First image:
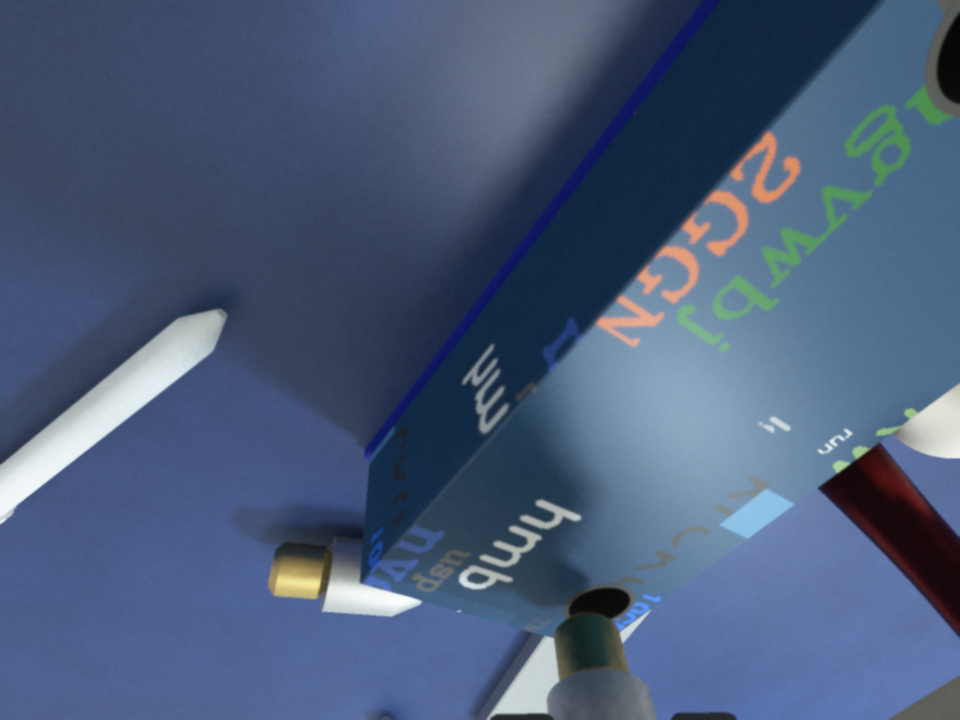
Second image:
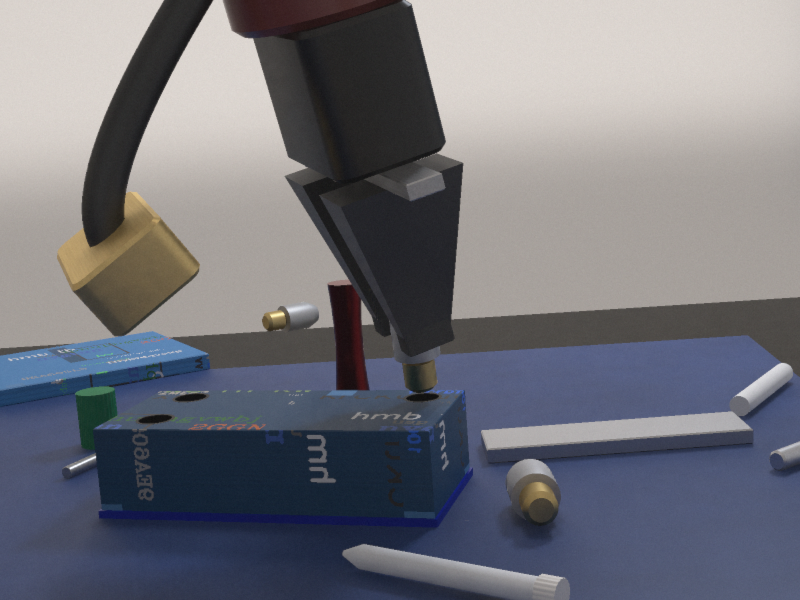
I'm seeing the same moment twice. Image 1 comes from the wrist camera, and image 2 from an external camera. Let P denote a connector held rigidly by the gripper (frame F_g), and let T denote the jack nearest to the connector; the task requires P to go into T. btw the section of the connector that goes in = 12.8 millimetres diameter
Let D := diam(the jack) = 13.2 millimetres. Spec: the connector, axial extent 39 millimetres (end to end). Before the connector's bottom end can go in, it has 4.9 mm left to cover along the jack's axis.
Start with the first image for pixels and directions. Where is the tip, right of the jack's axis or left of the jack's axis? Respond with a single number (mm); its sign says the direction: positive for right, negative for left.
-4

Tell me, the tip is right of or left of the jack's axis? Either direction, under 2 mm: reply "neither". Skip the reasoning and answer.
Left

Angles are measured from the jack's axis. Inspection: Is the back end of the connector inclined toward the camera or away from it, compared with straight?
The back end is inclined 8° toward the camera.

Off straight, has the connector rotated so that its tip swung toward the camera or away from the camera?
Away from the camera

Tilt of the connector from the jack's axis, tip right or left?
Right

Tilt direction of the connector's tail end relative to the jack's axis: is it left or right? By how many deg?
Left, 5°

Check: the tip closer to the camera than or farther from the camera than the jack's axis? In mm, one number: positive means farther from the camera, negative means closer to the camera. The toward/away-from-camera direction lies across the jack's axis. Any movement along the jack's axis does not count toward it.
-3

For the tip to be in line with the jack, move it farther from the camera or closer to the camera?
Farther
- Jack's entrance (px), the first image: [599, 605]
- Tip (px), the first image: [584, 626]
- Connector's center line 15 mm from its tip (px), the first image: [599, 705]
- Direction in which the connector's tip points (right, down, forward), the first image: [0.00, -0.48, 0.88]
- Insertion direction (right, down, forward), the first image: [-0.11, -0.57, 0.82]
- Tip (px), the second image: [421, 388]
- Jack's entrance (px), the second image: [422, 397]
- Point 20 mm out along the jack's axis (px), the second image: [419, 348]
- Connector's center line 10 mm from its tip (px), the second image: [418, 364]
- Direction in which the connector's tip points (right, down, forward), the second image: [0.13, 0.94, 0.30]
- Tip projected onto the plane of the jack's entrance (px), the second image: [422, 400]
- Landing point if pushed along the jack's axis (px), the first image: [578, 603]

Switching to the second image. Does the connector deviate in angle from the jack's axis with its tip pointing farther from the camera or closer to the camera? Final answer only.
Farther
